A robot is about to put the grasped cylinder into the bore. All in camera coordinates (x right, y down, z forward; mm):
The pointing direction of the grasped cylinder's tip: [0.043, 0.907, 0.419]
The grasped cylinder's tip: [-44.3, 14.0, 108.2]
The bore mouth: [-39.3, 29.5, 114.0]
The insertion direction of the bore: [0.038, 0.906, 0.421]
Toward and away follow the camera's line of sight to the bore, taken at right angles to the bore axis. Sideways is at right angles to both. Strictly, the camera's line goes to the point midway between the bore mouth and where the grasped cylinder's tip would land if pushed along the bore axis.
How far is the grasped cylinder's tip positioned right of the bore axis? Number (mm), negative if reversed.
-3.4
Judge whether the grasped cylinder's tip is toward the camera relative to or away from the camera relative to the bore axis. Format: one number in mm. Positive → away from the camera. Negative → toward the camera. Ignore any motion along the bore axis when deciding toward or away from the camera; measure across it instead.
3.0
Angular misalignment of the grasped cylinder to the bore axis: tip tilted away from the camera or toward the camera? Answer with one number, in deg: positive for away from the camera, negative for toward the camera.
0
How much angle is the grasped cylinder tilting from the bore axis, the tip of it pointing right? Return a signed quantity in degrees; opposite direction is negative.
0
